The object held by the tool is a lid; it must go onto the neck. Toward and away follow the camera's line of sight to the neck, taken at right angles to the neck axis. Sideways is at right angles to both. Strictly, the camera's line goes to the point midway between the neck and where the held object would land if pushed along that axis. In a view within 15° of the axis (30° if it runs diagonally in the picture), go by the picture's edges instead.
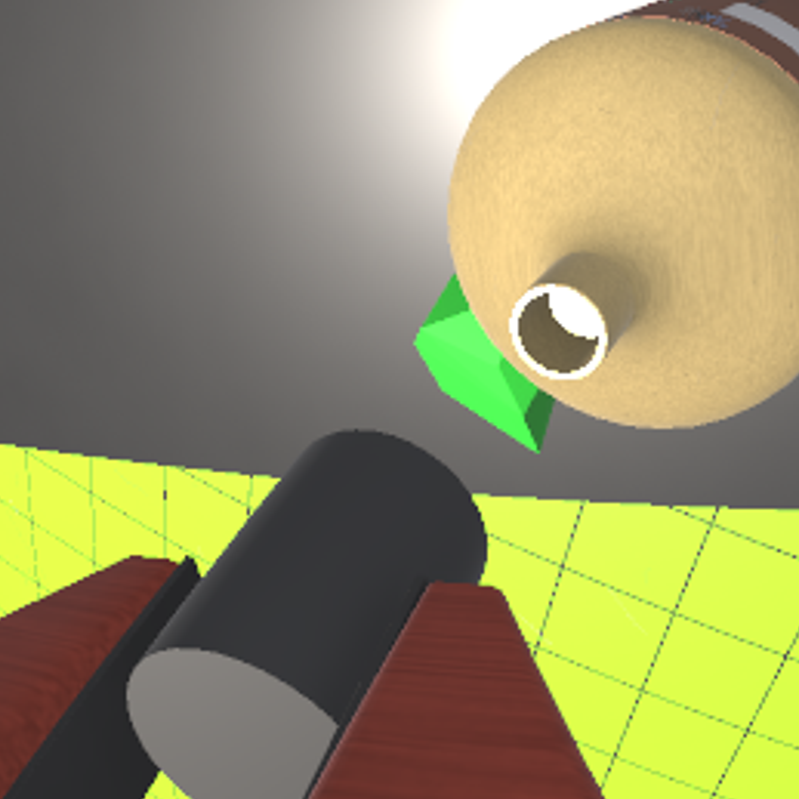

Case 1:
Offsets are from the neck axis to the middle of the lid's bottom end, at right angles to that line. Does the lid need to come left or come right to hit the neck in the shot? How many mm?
Right, 1 mm
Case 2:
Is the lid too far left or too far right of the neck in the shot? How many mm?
Left, 1 mm
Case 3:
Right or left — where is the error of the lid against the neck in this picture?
Left
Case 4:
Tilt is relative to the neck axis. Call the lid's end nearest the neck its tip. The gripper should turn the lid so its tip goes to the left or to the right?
So the tip goes to the right.
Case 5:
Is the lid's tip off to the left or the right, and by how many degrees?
The left, 5°
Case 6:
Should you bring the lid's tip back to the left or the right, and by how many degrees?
The right, 5°
